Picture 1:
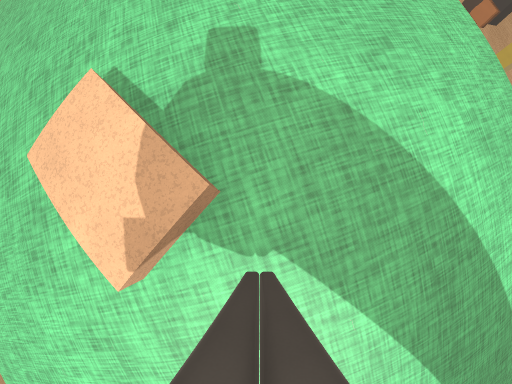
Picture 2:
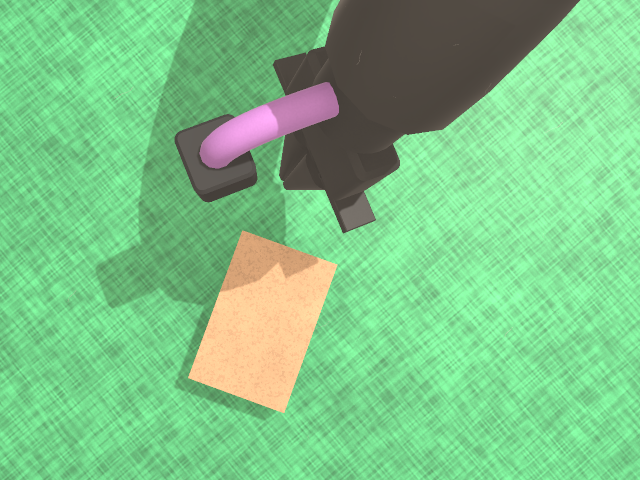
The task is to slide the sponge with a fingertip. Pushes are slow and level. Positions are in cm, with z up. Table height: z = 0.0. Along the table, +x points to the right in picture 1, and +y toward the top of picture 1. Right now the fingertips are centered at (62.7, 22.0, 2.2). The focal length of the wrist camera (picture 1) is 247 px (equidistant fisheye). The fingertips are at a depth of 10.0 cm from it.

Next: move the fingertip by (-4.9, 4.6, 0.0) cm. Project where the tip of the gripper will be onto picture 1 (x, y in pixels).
(151, 174)

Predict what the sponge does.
It slides, and turns counterclockwise by about 10° (seen from above).
